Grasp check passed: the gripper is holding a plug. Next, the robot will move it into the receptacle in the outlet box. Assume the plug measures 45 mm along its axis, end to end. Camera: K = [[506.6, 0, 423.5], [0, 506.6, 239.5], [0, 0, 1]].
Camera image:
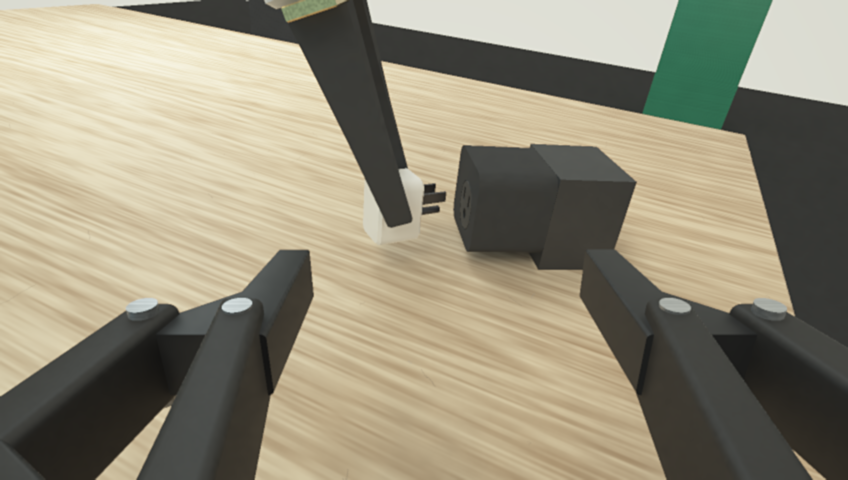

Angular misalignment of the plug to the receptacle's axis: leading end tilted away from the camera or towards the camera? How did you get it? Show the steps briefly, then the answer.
If it were straight, the plug would be seen about 79° from end-on
It's seen about 61° from end-on
Its rear end leans 79 - 61 = 18° towards the camera, so its leading end points away from the camera
Final answer: away
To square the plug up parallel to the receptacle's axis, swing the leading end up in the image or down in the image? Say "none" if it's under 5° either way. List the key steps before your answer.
Leading end at (439, 200)
30 mm back along its center line: (394, 206)
If it were straight, that would be at (390, 198)
The difference has a component of 7.3 px down in the image
At about 1.71 px/mm, that's 7.3 / 1.71 = 4.3 mm
Its rear end leans asin(4.3 / 30) = 8° that way, so its leading end points up in the image
Final answer: down
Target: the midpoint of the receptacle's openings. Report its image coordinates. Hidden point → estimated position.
(465, 204)
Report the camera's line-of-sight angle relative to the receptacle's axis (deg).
76
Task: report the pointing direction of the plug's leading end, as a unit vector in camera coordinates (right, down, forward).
[0.88, -0.16, 0.44]
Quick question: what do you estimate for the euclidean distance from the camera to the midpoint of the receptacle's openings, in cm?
31.6 cm
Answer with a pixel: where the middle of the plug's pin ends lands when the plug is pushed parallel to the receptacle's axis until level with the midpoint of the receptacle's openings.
(467, 200)
